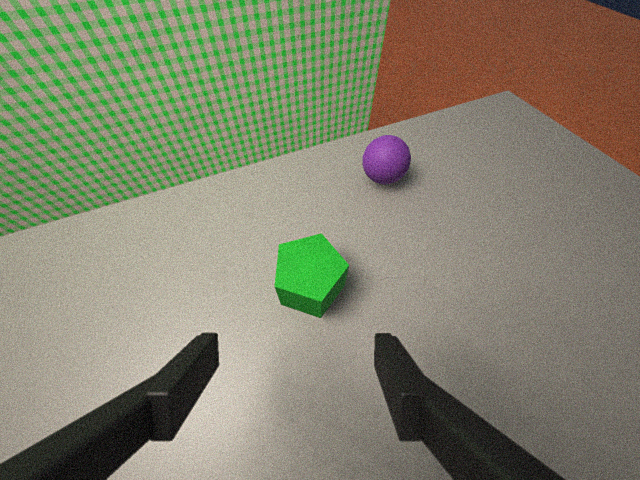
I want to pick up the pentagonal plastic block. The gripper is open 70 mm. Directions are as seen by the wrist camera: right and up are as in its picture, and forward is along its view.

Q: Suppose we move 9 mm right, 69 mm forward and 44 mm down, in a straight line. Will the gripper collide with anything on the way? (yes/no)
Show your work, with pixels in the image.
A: Path of the gripper's tip: (296, 349) to (317, 370)
Height above the table: 82 mm to 0 mm
After 78 mm, a finger hits the table at (265, 380).
Answer: yes
